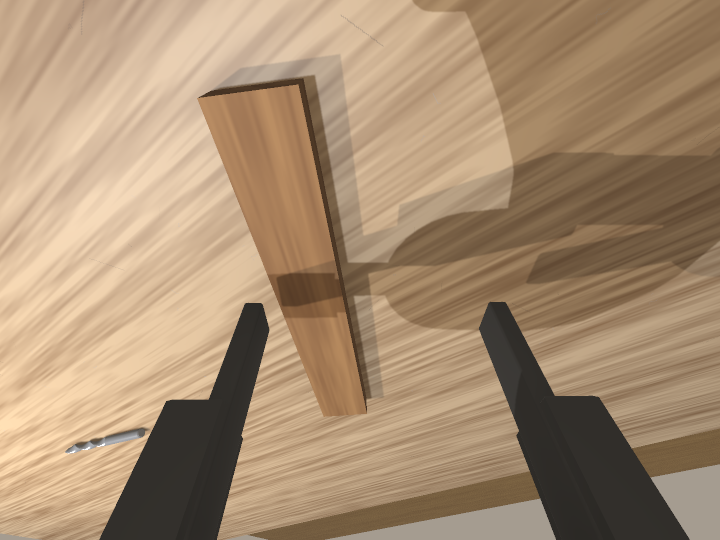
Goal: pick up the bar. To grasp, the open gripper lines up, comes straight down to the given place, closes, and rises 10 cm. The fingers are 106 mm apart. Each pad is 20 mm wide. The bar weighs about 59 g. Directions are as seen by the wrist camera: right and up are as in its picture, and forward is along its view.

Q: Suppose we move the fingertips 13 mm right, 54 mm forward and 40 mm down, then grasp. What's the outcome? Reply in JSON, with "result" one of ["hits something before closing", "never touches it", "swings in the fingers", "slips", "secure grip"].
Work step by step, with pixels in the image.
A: Open fingertips: (311, 363) and (470, 361)
Their height above the table: 8 mm
Way in: a finger hits the bar at (307, 376).
Answer: {"result": "hits something before closing"}

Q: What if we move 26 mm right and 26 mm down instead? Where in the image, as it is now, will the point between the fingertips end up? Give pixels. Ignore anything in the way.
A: (427, 367)

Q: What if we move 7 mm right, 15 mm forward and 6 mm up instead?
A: (387, 299)

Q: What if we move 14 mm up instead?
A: (375, 285)

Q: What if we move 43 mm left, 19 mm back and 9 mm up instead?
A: (277, 299)

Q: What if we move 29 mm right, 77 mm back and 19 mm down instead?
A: (508, 438)
